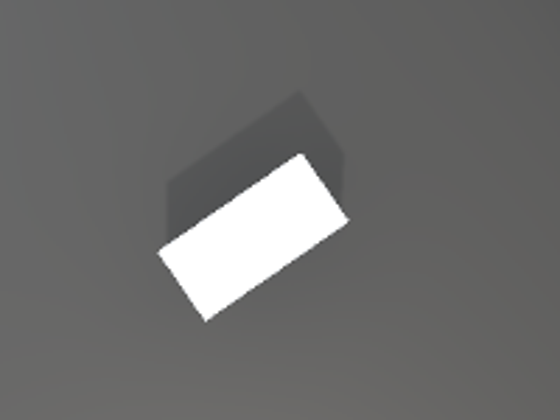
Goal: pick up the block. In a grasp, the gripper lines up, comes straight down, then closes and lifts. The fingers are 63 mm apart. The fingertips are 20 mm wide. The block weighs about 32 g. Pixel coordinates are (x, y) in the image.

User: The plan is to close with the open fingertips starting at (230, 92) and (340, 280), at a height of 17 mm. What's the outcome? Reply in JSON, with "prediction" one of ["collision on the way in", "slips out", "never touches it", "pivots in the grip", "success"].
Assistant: {"prediction": "success"}
